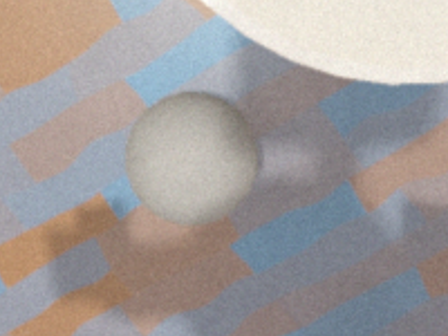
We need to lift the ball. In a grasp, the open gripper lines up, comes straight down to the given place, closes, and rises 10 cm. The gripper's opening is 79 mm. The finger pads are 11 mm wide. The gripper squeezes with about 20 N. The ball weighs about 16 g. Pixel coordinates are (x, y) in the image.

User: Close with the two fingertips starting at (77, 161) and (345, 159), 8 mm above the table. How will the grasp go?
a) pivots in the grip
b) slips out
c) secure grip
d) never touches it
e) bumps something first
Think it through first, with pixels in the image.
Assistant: Way in: clear.
The fingers overlap it by 29 mm from their tips.
Width at the pads: 36 mm
Once gripped, the pads press on it head-on.
Weight: about 16 g
Center of mass: (191, 158), 3 mm horizontally from the middle of where it's gripped
The pads can hold that.
Answer: c
